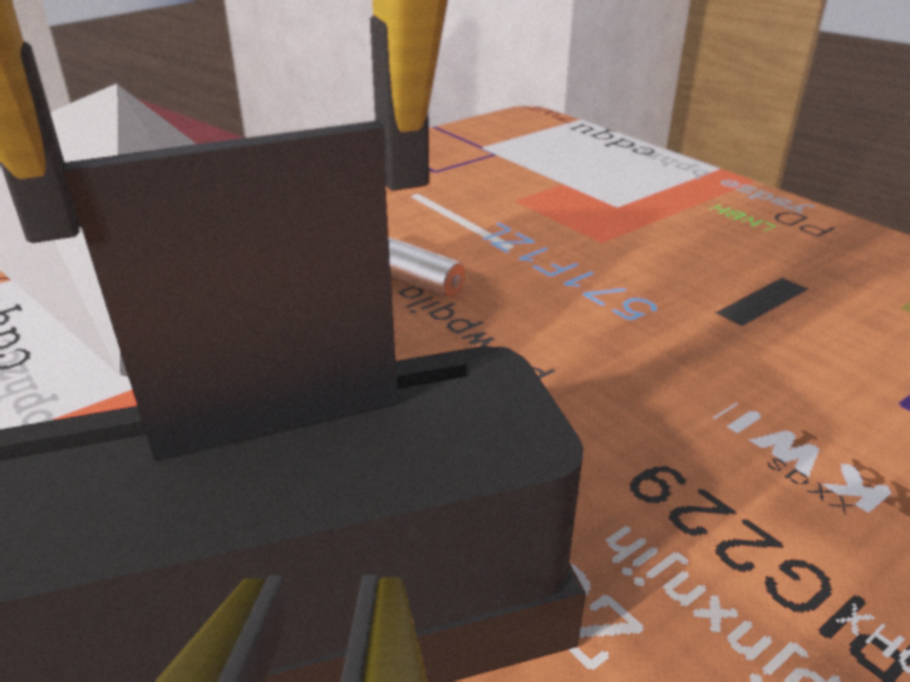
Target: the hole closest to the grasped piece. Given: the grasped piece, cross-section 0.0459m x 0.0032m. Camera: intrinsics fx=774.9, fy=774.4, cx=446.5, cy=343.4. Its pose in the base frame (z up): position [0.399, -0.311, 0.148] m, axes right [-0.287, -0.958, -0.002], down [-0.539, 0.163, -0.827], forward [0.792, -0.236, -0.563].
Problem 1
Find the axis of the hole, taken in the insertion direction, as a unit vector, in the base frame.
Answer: [0.00, 0.00, -1.00]

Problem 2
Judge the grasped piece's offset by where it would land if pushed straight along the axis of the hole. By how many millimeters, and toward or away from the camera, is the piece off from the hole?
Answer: 8.9 mm toward the camera.

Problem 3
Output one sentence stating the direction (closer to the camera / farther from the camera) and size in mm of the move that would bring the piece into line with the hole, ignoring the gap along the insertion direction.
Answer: Move it 8.9 mm farther from the camera.

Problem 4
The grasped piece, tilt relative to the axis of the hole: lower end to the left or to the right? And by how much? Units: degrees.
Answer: Right, 1°

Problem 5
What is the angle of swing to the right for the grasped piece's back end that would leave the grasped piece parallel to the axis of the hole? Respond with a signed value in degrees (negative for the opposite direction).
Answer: 1

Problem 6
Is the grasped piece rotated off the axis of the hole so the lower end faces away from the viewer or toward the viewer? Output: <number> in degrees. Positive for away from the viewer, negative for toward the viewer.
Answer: 1

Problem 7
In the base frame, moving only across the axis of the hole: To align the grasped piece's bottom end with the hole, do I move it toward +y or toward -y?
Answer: -y

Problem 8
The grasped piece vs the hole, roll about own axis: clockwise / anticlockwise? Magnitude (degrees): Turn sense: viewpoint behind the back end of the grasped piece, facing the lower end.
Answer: Anticlockwise, 4°

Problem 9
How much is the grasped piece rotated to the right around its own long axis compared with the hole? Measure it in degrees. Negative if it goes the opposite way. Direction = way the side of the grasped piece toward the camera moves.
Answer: 4

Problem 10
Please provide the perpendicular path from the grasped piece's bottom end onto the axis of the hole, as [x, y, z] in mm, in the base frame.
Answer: [7.5, -16.6, 0.0]

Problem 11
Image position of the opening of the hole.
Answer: [358, 389]

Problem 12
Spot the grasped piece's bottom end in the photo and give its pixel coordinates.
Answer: [280, 426]

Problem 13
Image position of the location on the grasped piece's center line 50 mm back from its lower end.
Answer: [236, 179]

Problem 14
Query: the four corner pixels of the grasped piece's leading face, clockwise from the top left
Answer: [153, 450], [393, 393], [398, 403], [154, 462]

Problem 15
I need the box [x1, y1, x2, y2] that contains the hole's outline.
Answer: [239, 363, 472, 417]

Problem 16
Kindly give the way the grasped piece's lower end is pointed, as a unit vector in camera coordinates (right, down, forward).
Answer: [0.01, 0.81, 0.58]

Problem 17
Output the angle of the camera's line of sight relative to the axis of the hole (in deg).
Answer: 53°

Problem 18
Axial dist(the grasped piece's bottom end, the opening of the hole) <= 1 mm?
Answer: Yes

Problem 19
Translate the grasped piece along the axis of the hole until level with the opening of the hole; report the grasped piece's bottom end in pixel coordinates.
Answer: [280, 427]
